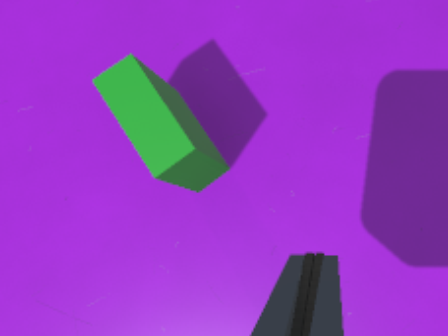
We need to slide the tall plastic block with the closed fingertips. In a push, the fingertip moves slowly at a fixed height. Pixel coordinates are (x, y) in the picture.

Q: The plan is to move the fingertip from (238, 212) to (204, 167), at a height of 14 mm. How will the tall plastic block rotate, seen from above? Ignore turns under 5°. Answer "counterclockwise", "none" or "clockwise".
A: none

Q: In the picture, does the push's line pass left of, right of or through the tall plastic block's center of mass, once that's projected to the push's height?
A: Through it

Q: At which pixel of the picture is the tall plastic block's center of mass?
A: (167, 128)

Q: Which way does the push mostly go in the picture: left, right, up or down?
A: up
